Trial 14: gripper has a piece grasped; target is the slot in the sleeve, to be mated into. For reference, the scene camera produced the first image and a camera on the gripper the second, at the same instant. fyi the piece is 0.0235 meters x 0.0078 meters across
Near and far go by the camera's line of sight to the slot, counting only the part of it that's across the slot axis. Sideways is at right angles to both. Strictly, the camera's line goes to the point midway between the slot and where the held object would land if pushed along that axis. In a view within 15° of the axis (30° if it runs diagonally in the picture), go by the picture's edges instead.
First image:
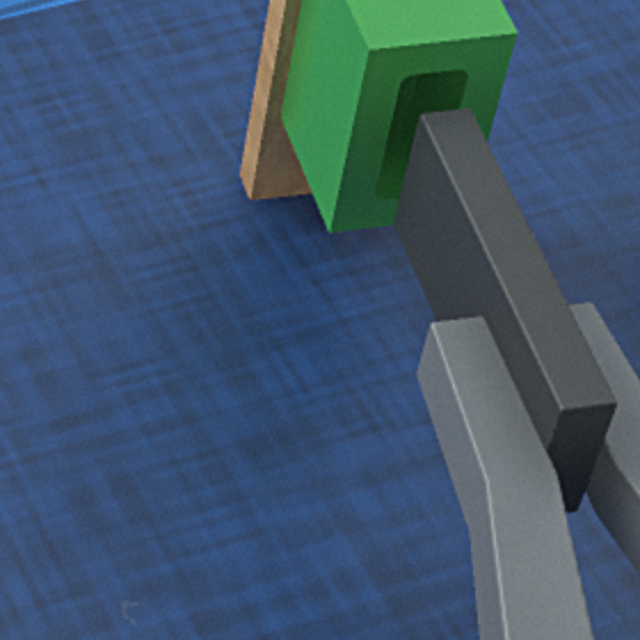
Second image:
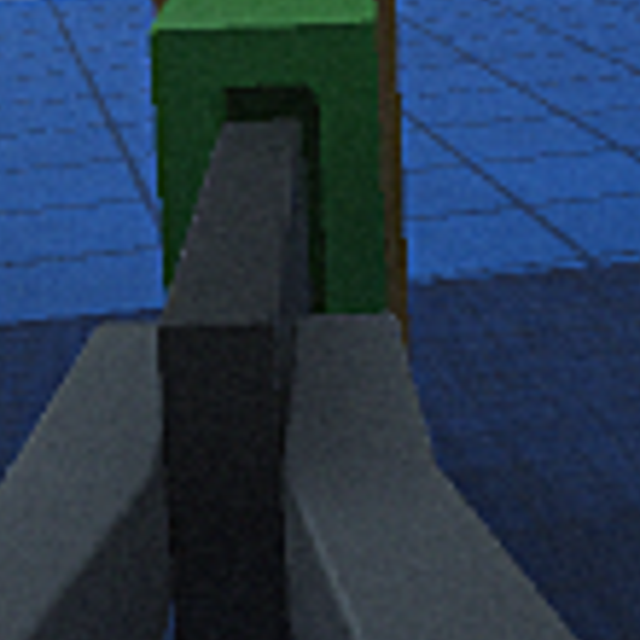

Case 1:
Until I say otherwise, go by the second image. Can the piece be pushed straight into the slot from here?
Yes. It's lined up and straight, so push it straight in.
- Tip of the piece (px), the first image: [431, 167]
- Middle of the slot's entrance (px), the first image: [420, 136]
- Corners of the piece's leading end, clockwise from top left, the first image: [419, 113], [471, 107], [441, 219], [392, 225]
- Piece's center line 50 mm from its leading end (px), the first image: [552, 426]
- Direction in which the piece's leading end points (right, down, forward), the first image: [-0.16, -0.72, 0.67]
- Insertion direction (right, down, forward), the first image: [-0.16, -0.72, 0.67]
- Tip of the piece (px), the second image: [267, 238]
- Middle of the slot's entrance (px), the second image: [271, 212]
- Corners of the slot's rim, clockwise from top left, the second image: [212, 87], [317, 83], [329, 334], [226, 339]
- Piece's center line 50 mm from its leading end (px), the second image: [232, 454]
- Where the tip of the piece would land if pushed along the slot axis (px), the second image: [270, 221]
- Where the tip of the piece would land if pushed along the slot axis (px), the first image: [418, 140]
